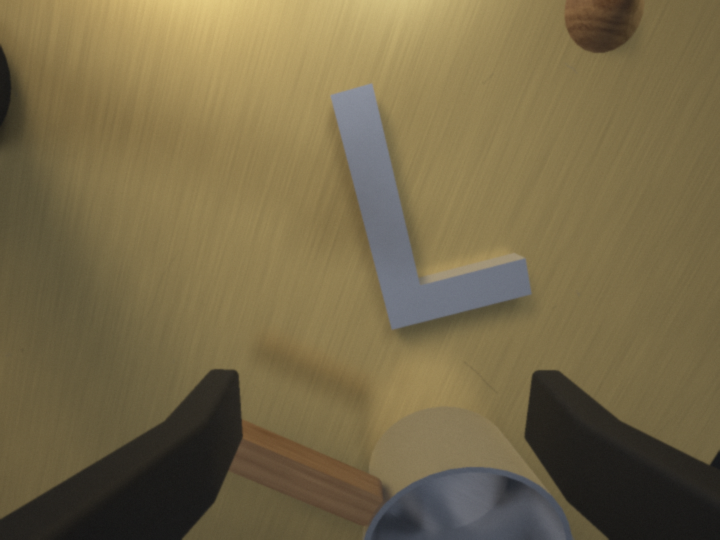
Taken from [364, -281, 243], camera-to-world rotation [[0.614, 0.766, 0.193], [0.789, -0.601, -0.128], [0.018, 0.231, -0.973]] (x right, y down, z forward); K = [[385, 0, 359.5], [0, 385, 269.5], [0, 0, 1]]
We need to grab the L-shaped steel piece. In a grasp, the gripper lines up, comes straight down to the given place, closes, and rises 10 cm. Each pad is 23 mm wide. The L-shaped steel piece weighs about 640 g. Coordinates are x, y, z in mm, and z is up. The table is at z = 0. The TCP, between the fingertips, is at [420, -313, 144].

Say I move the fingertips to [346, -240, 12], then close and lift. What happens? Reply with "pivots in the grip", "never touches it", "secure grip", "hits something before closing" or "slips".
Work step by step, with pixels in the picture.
Open fingertips: [316, 106] and [464, 108]
Their height above the table: 12 mm
Way in: clear.
The fingers overlap it by 5 mm from their tips.
Width at the pads: 25 mm
Once gripped, the pads press on it about 5° from head-on.
Weight: about 640 g
Center of mass: [411, 237], 81 mm horizontally from the middle of where it's gripped
That's more twist than the pads can resist.
Answer: pivots in the grip

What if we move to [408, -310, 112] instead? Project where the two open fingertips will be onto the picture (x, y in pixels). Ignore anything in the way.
[249, 327] and [478, 328]
